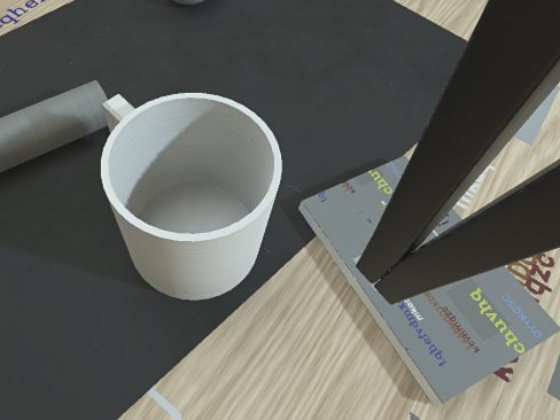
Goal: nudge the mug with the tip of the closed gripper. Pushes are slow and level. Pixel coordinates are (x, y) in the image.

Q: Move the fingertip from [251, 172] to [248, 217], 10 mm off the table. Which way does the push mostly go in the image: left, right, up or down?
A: down

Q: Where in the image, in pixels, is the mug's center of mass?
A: [186, 203]

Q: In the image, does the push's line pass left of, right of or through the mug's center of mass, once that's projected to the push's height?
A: Right of it

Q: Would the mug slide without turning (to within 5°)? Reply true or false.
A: false
